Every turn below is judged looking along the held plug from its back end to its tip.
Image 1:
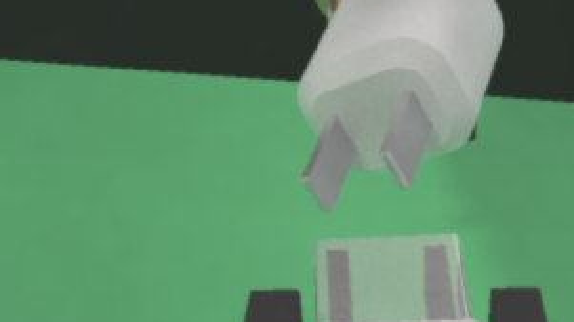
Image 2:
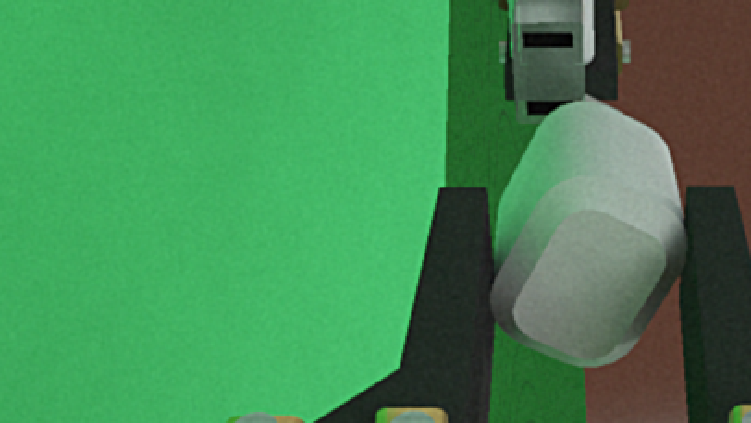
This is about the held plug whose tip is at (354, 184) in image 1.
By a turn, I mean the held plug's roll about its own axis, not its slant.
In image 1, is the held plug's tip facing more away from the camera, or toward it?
toward

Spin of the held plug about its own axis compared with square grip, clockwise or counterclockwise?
clockwise

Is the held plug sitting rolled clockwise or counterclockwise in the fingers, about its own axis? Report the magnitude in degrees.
clockwise, 28°
